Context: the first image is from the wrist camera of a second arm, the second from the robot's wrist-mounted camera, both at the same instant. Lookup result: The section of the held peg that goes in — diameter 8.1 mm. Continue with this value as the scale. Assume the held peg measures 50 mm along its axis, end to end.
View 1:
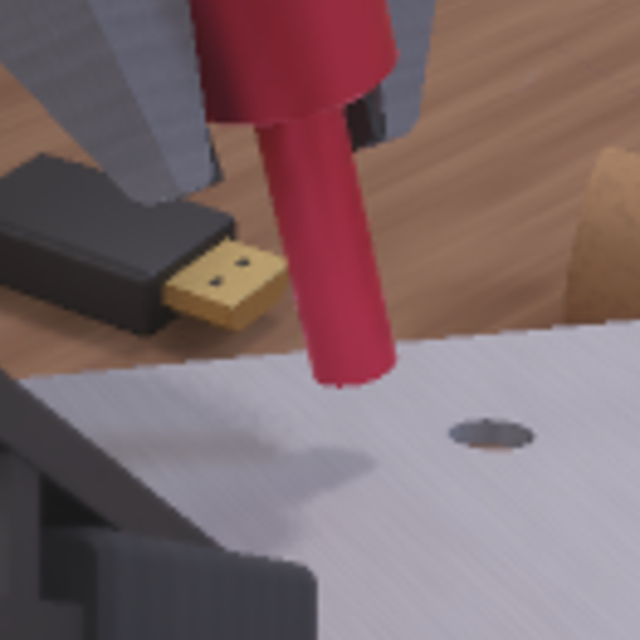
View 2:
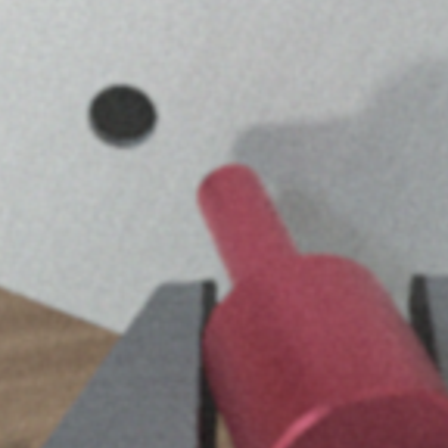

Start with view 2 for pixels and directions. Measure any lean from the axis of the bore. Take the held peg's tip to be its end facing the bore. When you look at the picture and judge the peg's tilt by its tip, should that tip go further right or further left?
The tip should go further right.
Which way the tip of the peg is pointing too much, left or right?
It points too much to the left.
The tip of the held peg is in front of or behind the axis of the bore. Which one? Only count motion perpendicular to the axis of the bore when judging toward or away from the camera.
Behind
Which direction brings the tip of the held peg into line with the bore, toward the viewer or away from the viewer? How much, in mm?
4 mm toward
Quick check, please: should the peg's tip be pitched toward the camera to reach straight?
No
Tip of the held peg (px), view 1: (354, 366)
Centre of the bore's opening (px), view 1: (491, 434)
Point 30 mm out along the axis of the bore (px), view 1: (507, 124)
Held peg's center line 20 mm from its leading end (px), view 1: (309, 167)
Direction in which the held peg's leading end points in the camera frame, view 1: [0.18, 0.81, 0.55]
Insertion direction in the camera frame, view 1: [-0.04, 0.90, 0.44]
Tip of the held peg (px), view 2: (229, 194)
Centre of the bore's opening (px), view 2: (122, 116)
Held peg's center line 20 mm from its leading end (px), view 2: (275, 289)
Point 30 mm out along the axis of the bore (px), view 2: (95, 233)
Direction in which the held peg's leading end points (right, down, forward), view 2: [-0.25, -0.50, 0.83]
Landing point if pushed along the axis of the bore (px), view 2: (230, 165)
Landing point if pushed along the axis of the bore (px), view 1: (352, 448)
